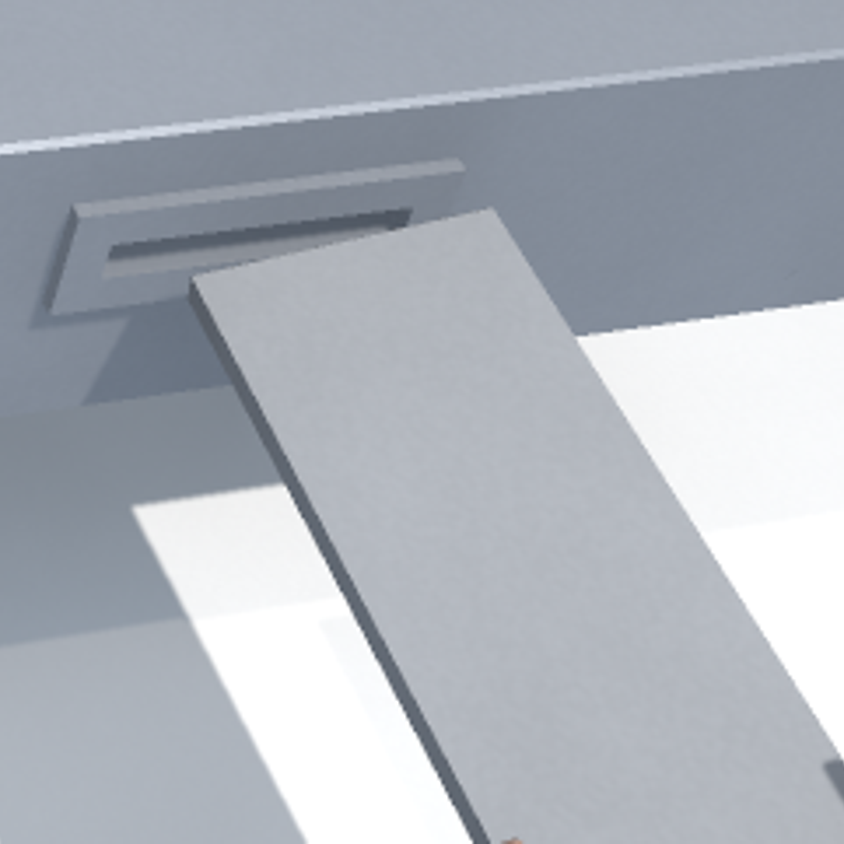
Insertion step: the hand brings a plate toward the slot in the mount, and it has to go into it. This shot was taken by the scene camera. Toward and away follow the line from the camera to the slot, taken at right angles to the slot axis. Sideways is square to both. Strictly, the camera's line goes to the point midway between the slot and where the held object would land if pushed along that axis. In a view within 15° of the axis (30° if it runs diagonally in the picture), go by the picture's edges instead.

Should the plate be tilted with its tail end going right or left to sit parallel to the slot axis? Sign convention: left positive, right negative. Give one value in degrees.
-2
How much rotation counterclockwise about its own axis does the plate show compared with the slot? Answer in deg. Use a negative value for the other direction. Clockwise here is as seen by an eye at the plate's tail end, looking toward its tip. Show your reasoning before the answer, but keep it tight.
Across its tip, its midline runs from x=188, y=285 to x=488, y=217
Matched to the slot, that would run from x=193, y=269 to x=481, y=233
So it's rolled about 9° counterclockwise
=> +9
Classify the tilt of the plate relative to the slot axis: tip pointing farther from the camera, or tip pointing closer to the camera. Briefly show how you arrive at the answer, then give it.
Tip at x=339, y=251
50 mm back along its center line: x=658, y=802
If it were straight, that would be at x=676, y=779
The difference has a component of 12.9 px farther from the camera
At about 6.63 px/mm, that's 12.9 / 6.63 = 1.9 mm
Its tail end leans asin(1.9 / 50) = 2° that way, so its tip points closer to the camera
=> closer
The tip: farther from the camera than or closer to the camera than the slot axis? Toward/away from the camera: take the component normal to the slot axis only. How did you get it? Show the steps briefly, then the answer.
Tip at x=339, y=251, slot at x=258, y=242
Gap along the axis ≈ 2.3 mm
Pushed straight in, it lands at x=326, y=230
Its miss has a component of 23.4 px farther from the camera
Scale that way ≈ 7.43 px/mm
Offset = 23.4 / 7.43 = 3.1 mm
=> farther
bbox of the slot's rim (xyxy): [100, 207, 414, 278]
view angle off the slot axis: 54°
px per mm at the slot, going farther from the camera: 7.5
